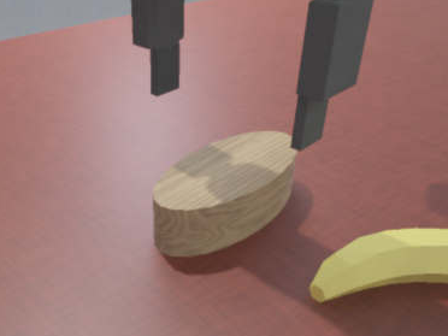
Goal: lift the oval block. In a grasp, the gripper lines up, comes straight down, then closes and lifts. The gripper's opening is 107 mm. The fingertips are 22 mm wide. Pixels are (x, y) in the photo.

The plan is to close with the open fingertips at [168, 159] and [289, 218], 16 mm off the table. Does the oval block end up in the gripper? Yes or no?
Yes
